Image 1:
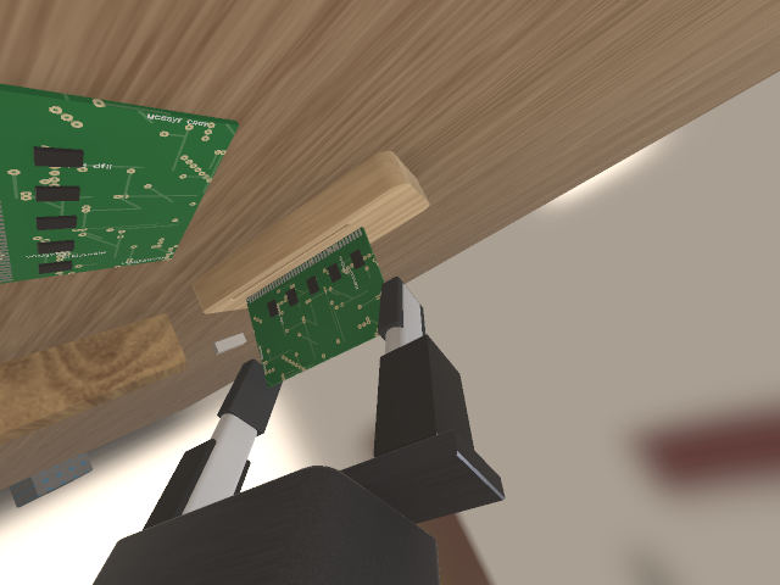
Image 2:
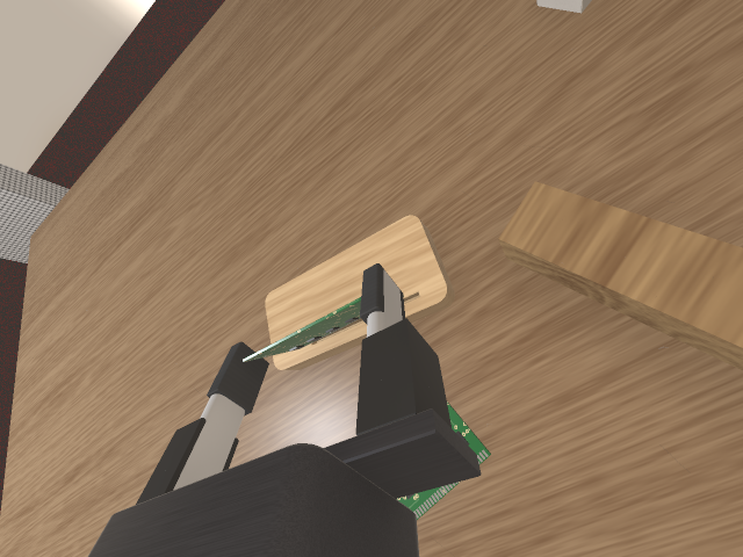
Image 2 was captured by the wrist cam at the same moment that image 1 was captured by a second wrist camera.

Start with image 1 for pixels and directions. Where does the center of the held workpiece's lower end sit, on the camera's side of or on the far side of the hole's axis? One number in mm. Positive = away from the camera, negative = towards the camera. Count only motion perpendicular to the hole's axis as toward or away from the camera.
-3.5
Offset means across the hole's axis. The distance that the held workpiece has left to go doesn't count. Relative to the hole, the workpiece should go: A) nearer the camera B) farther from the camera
B
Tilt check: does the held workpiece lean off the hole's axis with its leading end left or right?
Right
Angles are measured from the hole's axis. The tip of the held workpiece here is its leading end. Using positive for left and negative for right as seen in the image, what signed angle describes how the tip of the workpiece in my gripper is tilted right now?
-8°
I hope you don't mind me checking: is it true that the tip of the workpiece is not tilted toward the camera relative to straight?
Yes
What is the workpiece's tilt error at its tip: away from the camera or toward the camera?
The tip is off by 10° away from the camera.
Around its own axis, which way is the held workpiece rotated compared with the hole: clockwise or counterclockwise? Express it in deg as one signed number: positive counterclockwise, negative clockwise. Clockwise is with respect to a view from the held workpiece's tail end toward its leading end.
2
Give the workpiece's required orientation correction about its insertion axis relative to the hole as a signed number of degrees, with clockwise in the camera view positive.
2°
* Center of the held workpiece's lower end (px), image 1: (300, 265)
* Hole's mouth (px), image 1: (286, 264)
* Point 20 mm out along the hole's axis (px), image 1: (302, 298)
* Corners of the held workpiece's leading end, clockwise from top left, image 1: (247, 297), (358, 228), (360, 229), (250, 297)
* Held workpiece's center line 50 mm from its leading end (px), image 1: (328, 356)
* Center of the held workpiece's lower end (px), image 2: (348, 323)
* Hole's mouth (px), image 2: (361, 320)
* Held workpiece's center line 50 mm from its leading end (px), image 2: (303, 329)
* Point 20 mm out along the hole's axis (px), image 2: (344, 315)
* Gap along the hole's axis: 4.3 mm
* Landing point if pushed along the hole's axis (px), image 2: (352, 324)
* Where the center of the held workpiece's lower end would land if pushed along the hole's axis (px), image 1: (296, 258)
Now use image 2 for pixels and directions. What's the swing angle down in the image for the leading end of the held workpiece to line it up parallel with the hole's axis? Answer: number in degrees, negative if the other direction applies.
9
